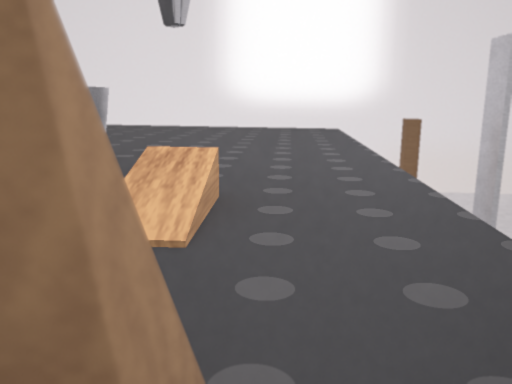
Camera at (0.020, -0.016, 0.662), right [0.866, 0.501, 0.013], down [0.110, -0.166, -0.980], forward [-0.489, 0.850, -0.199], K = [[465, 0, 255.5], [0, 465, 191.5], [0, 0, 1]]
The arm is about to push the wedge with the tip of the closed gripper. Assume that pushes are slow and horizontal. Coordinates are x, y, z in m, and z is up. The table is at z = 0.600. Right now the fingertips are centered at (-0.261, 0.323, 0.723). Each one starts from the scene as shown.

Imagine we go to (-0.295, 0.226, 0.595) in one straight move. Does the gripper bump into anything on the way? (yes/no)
yes

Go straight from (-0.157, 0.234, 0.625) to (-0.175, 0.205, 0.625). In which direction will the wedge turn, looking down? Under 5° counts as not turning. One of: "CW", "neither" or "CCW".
CCW

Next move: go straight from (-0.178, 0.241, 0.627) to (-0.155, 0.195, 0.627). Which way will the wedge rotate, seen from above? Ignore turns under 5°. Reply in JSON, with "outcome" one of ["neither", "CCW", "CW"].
{"outcome": "neither"}

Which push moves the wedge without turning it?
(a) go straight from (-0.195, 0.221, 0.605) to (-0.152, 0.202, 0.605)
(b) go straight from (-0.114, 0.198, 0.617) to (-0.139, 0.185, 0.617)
(b)

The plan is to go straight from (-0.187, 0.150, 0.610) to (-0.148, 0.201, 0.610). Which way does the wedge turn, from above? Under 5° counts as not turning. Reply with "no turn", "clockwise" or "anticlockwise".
clockwise

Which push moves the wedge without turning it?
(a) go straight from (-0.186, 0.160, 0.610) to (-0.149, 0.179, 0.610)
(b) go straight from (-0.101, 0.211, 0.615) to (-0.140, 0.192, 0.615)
(a)
